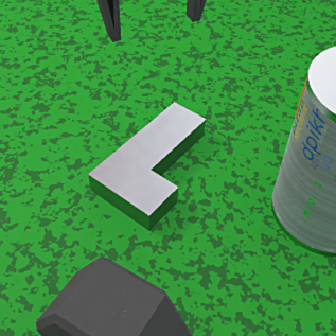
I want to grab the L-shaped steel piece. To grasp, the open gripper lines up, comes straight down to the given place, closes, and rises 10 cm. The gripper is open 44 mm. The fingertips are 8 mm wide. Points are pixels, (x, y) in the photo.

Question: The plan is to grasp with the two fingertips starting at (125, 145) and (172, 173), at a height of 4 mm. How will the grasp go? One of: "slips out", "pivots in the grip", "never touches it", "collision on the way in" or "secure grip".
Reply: secure grip
